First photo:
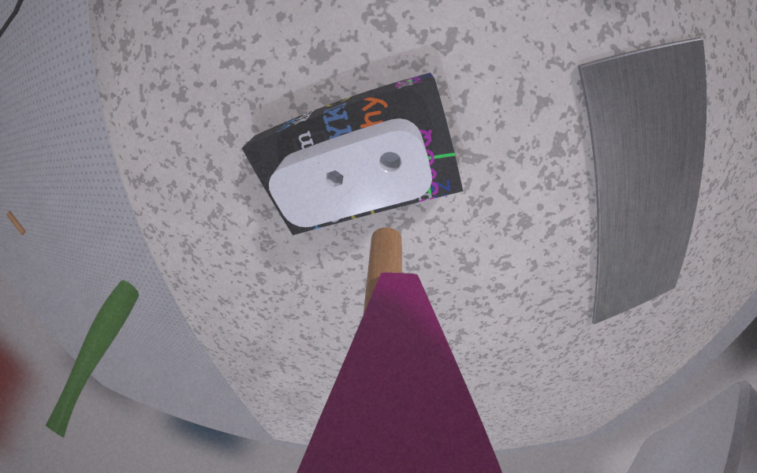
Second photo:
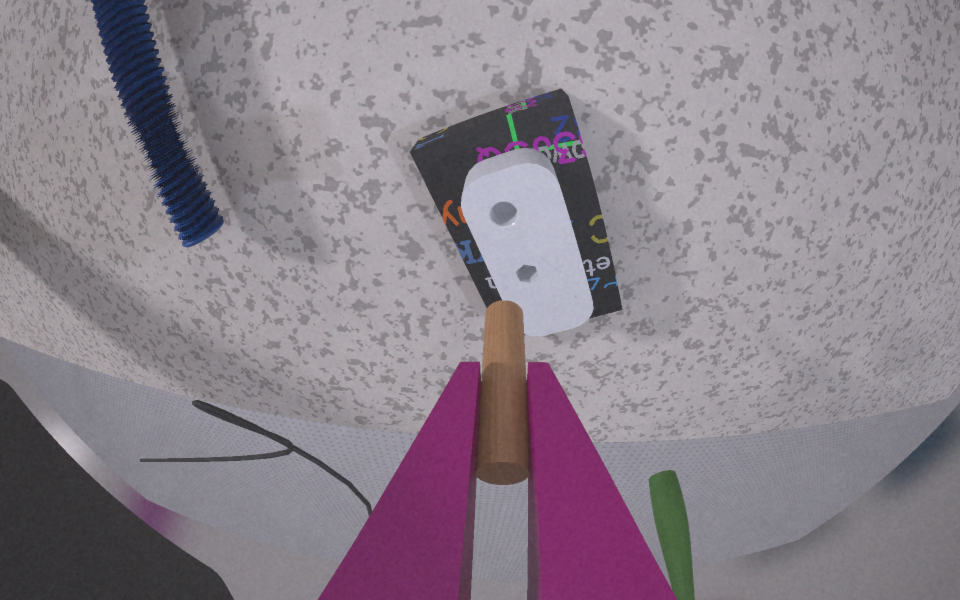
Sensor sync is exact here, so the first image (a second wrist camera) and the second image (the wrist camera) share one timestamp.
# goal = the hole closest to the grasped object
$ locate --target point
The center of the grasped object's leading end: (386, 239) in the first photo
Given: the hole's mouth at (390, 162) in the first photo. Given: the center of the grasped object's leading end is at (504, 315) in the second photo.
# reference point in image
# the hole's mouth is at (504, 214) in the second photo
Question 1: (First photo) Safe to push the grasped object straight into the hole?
Yes. It's lined up and straight, so slide it straight in.
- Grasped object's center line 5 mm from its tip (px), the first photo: (385, 254)
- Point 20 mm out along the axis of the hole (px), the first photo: (388, 192)
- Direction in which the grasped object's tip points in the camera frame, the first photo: [0.05, -0.63, 0.77]
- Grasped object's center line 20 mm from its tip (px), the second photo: (503, 405)
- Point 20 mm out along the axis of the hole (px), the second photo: (504, 254)
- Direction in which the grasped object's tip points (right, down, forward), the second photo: [0.05, -0.63, 0.77]
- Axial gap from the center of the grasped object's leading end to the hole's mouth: 40.3 mm
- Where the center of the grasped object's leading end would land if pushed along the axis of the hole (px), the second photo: (504, 214)
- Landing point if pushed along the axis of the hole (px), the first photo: (389, 162)
